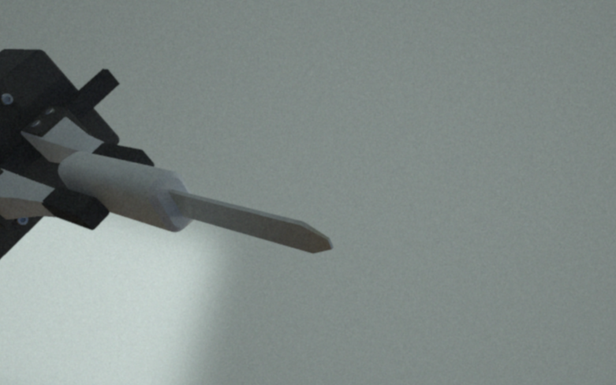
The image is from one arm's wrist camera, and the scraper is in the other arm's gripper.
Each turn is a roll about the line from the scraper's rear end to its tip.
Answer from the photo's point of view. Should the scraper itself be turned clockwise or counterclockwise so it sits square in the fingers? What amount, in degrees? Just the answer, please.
counterclockwise, 10°
